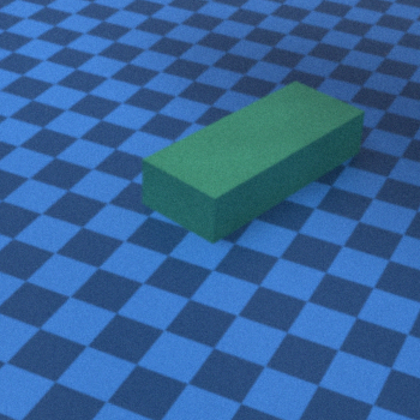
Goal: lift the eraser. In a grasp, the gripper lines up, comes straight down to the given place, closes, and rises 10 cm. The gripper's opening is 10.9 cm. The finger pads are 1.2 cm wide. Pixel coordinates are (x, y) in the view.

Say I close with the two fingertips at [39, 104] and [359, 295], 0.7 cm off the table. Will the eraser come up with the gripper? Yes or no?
Yes
